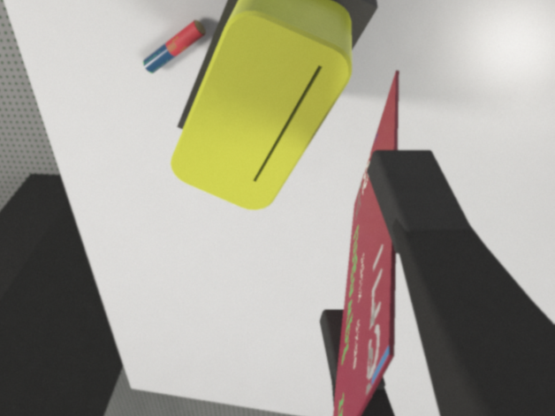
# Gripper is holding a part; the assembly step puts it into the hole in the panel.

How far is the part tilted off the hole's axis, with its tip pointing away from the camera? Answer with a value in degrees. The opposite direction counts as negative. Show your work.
If it were straight, the part would be seen about 33° from end-on
It's seen about 39° from end-on
Its rear end leans 39 - 33 = 6° away from the camera, so its tip points toward the camera
Answer: -6
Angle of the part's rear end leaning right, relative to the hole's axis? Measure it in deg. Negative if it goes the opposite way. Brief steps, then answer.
Tip at (374, 144)
50 mm back along its center line: (365, 273)
If it were straight, that would be at (383, 261)
The difference has a component of 16.3 px left
At about 4.46 px/mm, that's 16.3 / 4.46 = 3.7 mm
Its rear end leans asin(3.7 / 50) = 4° that way, so its tip points right
Answer: -4
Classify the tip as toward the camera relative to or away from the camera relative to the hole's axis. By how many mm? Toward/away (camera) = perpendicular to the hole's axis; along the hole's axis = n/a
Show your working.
Tip at (374, 144), hole at (284, 129)
Gap along the axis ≈ 17.9 mm
Pushed straight in, it lands at (371, 115)
Its miss has a component of 16.4 px toward the camera
Scale that way ≈ 2.47 px/mm
Offset = 16.4 / 2.47 = 6.6 mm
Answer: toward, 6.6 mm
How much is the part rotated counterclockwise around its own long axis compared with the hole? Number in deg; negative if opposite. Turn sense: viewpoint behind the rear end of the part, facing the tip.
18
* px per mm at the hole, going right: 2.8
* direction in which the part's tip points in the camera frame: [0.29, -0.65, 0.70]
